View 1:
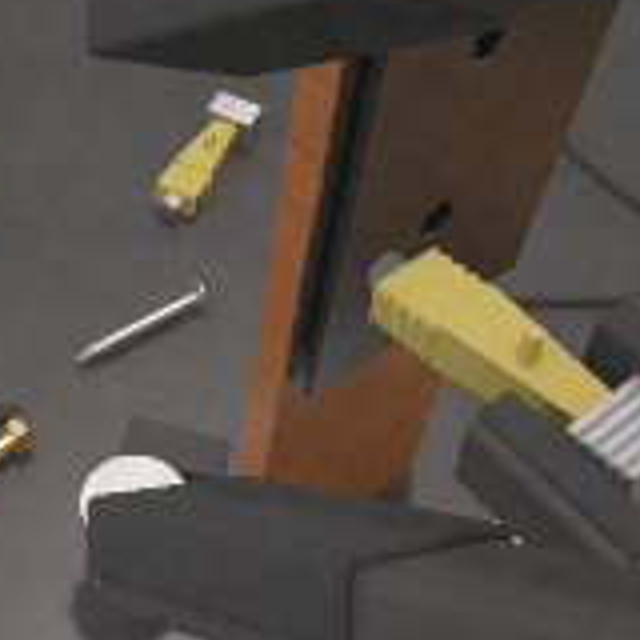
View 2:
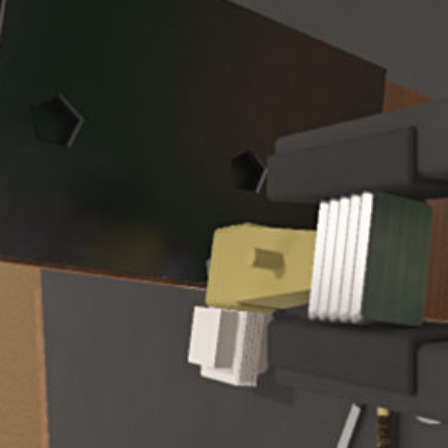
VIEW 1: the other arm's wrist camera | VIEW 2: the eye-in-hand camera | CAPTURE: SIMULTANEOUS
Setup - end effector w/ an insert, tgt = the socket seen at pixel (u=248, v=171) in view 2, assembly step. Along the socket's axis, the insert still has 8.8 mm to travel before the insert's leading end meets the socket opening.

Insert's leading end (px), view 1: (381, 268)
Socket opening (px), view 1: (437, 219)
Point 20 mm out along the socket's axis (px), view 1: (500, 272)
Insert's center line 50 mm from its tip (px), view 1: (570, 404)
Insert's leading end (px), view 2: (220, 270)
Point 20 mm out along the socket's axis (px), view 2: (292, 163)
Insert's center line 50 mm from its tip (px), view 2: (329, 263)
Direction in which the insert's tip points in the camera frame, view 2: [-0.50, 0.04, 0.86]
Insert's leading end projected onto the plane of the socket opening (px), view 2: (203, 270)
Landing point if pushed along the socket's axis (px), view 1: (354, 243)
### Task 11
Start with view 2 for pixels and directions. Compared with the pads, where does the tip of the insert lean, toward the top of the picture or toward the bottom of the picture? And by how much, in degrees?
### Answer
Down, 2.3°
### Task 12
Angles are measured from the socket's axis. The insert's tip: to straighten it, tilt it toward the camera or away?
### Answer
Toward, by 6.9°.
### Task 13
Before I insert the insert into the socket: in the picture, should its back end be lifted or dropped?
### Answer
Dropped
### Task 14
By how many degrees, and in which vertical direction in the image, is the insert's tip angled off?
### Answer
3.0° down
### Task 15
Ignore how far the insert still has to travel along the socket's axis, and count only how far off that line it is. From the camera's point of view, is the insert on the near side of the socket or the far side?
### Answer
The near side.
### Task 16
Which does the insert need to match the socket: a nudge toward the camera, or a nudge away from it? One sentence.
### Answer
It needs a nudge away from the camera.
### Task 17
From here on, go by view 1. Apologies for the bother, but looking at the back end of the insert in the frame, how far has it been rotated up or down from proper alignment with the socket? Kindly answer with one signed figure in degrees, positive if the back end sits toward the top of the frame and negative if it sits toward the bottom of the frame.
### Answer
+5.5°
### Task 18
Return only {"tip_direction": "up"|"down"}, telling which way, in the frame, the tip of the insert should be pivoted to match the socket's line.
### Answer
{"tip_direction": "up"}
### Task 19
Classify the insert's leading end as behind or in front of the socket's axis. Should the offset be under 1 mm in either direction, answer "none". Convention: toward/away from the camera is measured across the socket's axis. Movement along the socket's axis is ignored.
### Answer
In front
